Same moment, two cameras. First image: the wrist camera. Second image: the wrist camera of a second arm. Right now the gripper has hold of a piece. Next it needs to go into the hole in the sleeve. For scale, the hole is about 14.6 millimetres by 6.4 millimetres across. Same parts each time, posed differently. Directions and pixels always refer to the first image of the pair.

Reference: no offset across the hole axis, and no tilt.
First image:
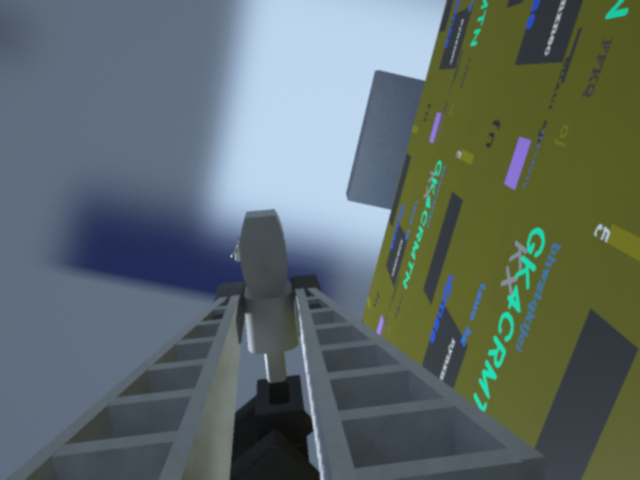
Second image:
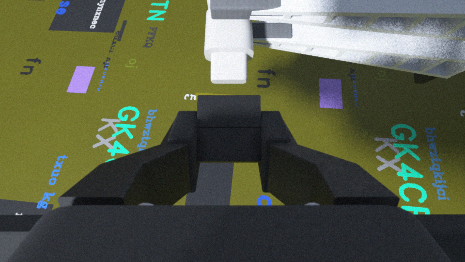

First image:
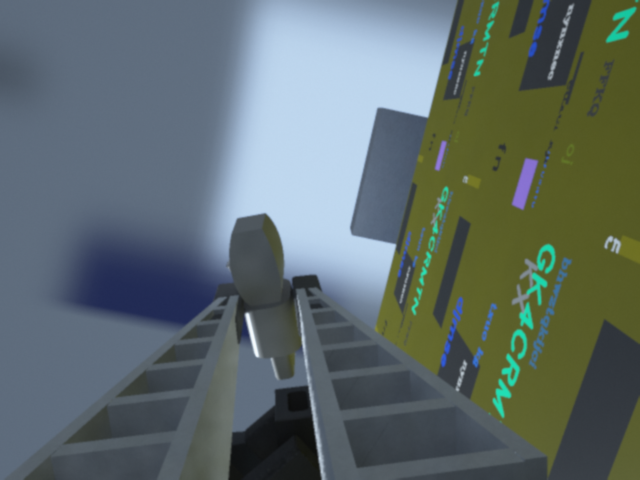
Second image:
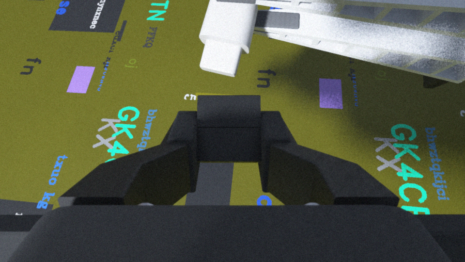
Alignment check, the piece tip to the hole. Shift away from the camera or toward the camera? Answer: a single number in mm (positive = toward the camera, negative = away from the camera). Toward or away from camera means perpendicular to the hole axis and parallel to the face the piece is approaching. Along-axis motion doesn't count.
4.4
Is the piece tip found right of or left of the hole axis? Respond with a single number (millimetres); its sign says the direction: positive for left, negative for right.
2.5
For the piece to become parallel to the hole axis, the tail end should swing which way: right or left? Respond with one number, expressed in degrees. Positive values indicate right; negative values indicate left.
7
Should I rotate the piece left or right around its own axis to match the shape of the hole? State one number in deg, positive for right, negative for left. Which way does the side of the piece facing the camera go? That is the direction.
6

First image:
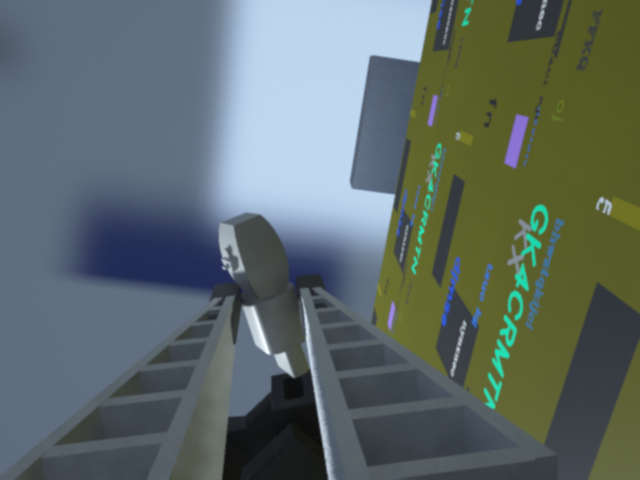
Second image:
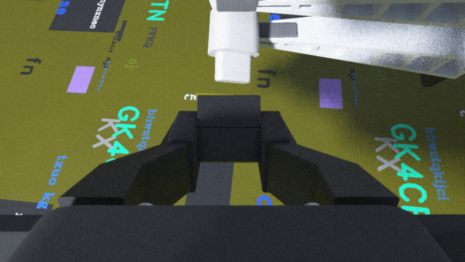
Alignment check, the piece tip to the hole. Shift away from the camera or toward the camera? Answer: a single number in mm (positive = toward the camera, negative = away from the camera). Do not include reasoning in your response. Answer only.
-1.6
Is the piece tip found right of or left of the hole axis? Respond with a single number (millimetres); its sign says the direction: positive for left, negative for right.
-1.3
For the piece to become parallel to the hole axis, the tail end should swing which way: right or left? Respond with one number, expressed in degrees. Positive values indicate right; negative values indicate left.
9
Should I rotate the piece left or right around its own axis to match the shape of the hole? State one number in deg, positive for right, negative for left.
-23

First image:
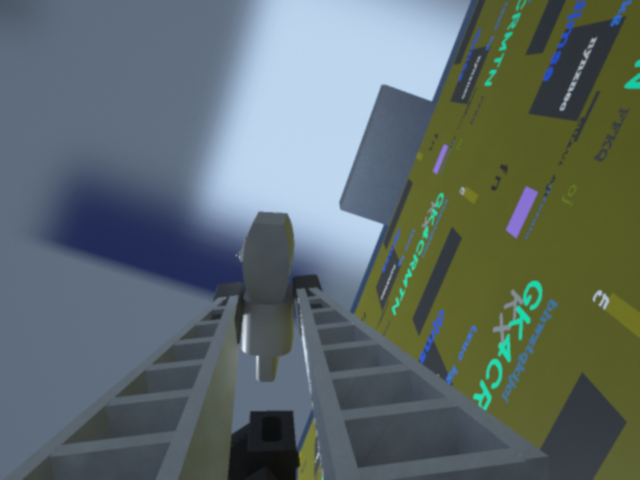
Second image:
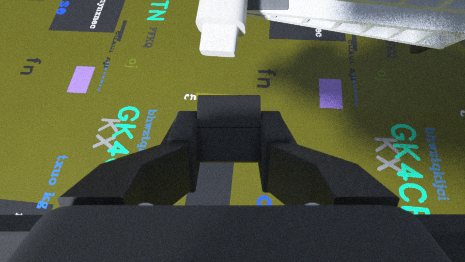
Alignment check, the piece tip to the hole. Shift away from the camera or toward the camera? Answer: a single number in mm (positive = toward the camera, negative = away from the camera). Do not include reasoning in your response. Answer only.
4.5
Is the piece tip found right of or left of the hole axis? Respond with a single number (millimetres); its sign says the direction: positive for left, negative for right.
1.6
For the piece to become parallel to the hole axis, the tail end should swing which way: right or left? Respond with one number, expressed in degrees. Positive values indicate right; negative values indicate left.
0
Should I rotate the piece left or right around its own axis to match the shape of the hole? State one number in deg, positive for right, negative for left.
7

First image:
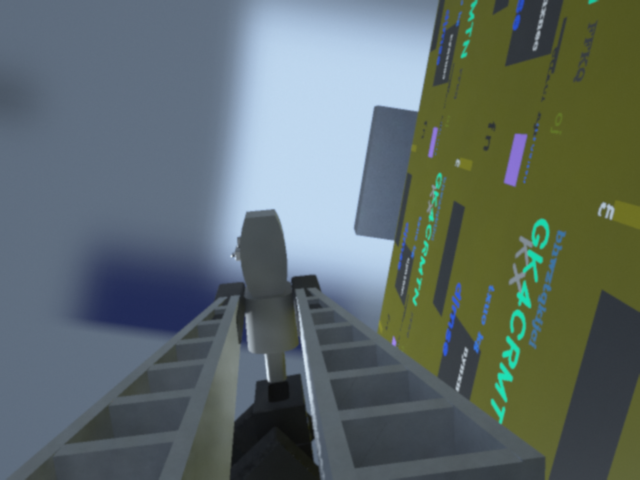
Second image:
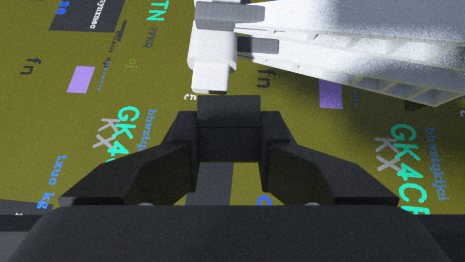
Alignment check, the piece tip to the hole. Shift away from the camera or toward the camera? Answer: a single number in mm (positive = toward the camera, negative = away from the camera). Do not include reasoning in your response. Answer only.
7.5
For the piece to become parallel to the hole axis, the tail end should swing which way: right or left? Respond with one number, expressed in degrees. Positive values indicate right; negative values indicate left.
-3
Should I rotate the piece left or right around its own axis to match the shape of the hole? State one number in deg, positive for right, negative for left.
0

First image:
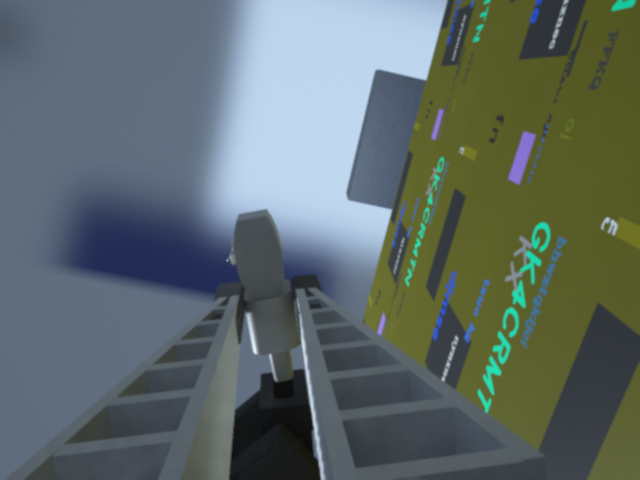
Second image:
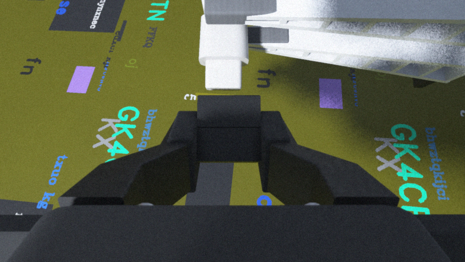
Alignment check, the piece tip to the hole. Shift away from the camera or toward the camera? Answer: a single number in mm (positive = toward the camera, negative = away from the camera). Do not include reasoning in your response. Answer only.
2.1
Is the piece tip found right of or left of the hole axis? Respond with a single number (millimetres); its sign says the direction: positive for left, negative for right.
-0.6
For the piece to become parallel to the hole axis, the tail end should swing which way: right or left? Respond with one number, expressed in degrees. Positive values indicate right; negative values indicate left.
5
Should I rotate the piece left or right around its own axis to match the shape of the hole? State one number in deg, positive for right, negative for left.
0
